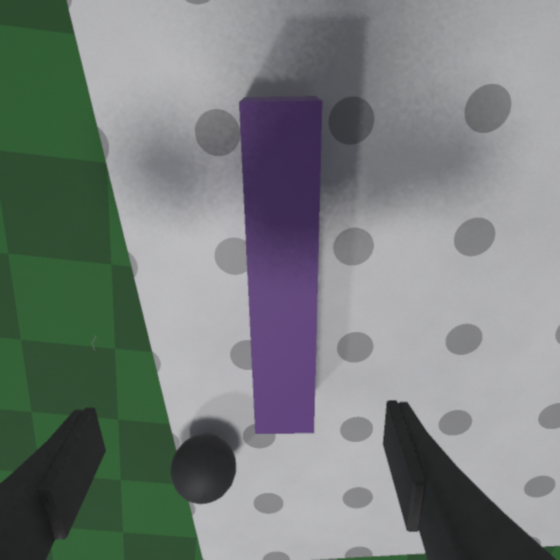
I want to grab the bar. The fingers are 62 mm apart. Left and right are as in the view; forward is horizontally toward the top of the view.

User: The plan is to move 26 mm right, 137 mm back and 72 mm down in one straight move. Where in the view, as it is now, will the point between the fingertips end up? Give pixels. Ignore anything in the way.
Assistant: [315, 533]

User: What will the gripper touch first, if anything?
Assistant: Nothing
